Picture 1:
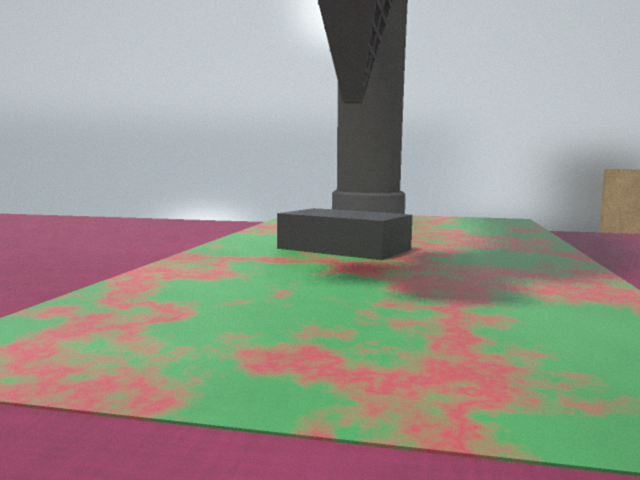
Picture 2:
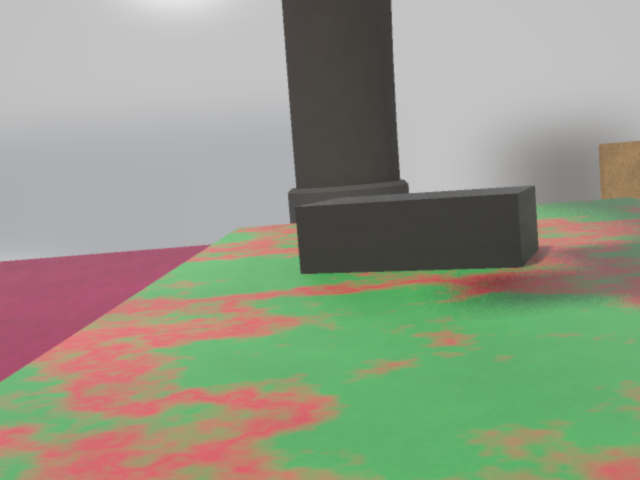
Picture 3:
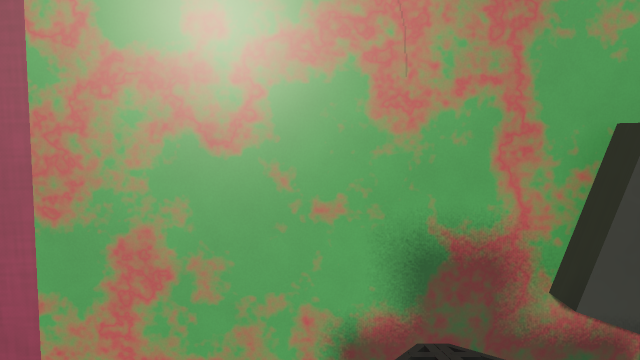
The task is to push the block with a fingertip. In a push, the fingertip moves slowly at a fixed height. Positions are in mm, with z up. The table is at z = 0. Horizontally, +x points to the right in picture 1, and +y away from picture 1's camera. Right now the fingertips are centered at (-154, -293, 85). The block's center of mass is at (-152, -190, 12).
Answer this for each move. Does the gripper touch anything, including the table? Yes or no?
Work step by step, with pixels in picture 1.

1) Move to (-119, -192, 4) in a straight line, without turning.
Path of the gripper's tip: (352, 102) to (395, 244)
Height above the table: 85 mm to 4 mm
After 102 mm, a finger hits the block at (380, 219).
Answer: Yes
